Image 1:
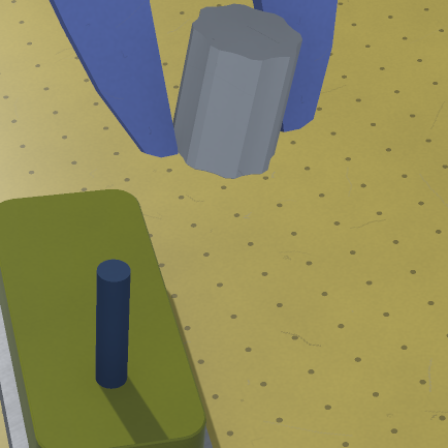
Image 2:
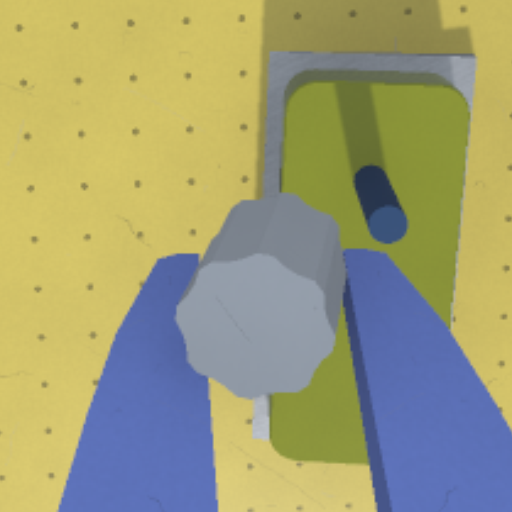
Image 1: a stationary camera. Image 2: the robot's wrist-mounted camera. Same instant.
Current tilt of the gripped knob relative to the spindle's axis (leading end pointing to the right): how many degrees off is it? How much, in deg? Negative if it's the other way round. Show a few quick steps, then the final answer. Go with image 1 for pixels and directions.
Leading end at (221, 149)
20 mm back along its center line: (245, 41)
If it were straight, that would be at (230, 45)
The difference has a component of 15.7 px to the right
At about 6.48 px/mm, that's 15.7 / 6.48 = 2.4 mm
Its back end leans asin(2.4 / 20) = 7° that way, so its leading end points to the left
So: -7
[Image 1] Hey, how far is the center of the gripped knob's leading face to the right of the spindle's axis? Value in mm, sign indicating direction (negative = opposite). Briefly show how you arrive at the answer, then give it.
Leading end at (221, 149), spindle at (113, 270)
Gap along the axis ≈ 26.7 mm
Pushed straight on, it lands at (212, 271)
Its miss has a component of 98.3 px to the right
Scale that way ≈ 5.8 px/mm
Offset = 98.3 / 5.8 = 16.9 mm
So: 16.9
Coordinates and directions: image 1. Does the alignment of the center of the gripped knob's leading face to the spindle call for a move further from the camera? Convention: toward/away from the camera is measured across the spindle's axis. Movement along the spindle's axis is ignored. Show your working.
Image 1: leading end at (221, 149), spindle at (113, 270)
Image 2: leading end at (279, 256), spindle at (388, 225)
Let g be the gap along the axis, d the offset away from image 1's camera, and s the offset to the right in image 1
s ≈ 17.0 mm
In image 1 it looks 20.1 mm out along the axis: 0.74 g + 0.67 d - 0.03 s = 20.1
In image 2 it looks -14.0 mm across the axis (right is positive): -0.62 d - 0.78 s = -14.0
Solving: g = 26.8 mm, d = 1.2 mm
So: No
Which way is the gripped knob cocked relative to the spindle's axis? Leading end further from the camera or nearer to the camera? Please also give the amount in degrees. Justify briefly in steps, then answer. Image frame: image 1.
If it were straight, the gripped knob would be seen about 53° from end-on
It's seen about 58° from end-on
Its back end leans 58 - 53 = 5° further from the camera, so its leading end points nearer to the camera
So: Nearer, 5°
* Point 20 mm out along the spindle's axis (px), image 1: (115, 179)
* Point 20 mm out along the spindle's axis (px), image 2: (405, 268)
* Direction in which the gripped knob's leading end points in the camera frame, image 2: [0.23, -0.31, 0.92]
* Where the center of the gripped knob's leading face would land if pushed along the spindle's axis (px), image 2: (275, 201)
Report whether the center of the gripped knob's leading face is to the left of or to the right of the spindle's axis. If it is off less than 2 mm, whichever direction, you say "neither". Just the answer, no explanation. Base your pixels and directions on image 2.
Left
